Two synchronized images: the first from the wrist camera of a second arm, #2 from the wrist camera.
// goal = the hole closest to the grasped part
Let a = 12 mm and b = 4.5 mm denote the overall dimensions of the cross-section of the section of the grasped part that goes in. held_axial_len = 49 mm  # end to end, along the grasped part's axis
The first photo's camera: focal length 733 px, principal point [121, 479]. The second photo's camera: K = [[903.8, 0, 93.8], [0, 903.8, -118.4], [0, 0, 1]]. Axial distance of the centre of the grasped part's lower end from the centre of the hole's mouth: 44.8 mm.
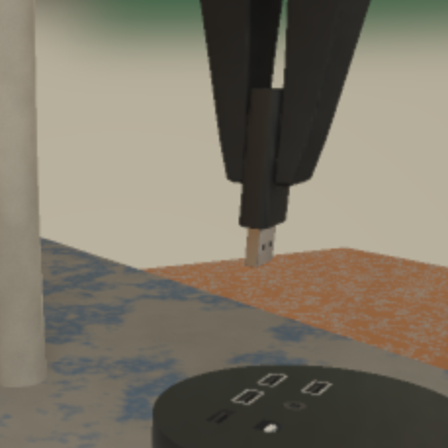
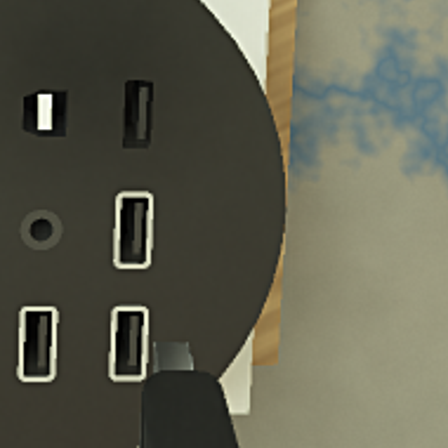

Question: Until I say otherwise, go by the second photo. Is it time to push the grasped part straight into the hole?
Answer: Not yet. Tilt the grasped part's back end 3° away from the camera, pivoting on its tip. Then guide it straight in.
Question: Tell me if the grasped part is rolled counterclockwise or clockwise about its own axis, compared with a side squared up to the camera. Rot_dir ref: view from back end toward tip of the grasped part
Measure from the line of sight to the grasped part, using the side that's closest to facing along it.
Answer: Clockwise
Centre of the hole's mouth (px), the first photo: [248, 396]
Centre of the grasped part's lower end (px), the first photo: [258, 263]
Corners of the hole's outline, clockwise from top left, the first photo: [234, 400], [249, 390], [262, 392], [247, 403]
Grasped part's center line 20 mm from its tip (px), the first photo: [265, 196]
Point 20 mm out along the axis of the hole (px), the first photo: [252, 339]
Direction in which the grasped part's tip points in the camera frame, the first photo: [-0.01, 0.86, 0.50]
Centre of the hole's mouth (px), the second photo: [133, 230]
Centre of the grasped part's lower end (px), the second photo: [169, 386]
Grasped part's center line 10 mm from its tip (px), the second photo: [178, 434]
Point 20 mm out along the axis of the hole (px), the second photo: [146, 287]
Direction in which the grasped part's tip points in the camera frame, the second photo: [-0.02, -0.03, 1.00]
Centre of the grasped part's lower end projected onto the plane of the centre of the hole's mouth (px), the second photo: [133, 230]
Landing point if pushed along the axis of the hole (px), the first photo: [248, 396]
